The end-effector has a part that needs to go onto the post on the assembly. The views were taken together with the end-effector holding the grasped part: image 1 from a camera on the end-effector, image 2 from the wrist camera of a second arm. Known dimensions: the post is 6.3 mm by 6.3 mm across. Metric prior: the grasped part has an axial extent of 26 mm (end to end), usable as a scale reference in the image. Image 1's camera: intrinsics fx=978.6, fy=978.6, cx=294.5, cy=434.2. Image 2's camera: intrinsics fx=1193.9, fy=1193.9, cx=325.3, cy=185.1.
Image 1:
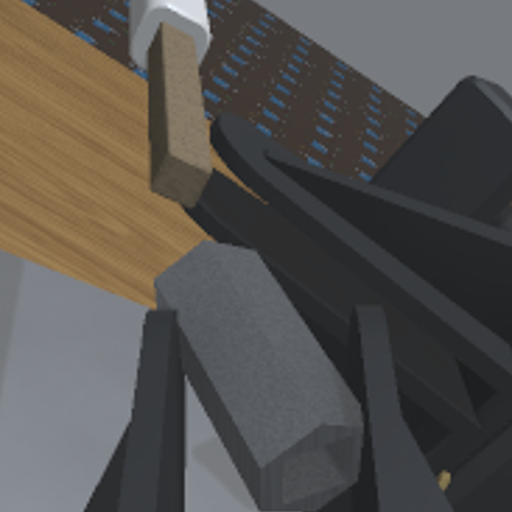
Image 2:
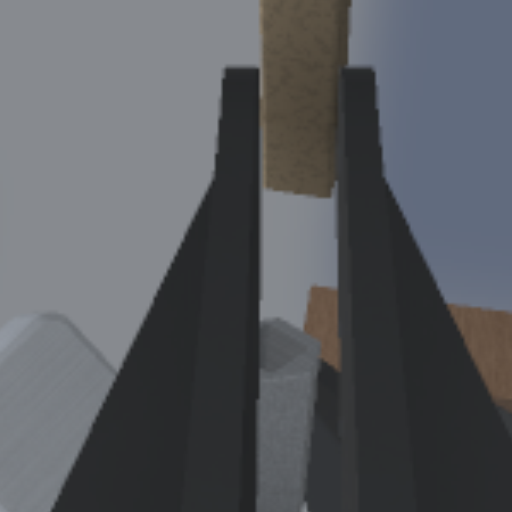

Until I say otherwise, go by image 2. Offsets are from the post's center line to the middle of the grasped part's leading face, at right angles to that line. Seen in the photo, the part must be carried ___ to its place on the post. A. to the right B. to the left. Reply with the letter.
A
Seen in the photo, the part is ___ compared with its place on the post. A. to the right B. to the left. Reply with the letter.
B
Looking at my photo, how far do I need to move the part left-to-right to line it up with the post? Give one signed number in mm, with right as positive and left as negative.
+3 mm
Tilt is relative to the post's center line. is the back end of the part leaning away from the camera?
no
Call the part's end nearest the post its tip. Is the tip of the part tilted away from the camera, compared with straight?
Yes
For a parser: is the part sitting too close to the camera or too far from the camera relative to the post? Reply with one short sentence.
It is too far from the camera.
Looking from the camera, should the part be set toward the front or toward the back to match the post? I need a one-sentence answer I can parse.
It should be set toward the front.
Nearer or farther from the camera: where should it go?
nearer
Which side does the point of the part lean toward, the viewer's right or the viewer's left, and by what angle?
The viewer's right, 4°
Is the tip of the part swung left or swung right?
It's swung right.
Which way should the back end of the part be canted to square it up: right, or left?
It should be canted right.
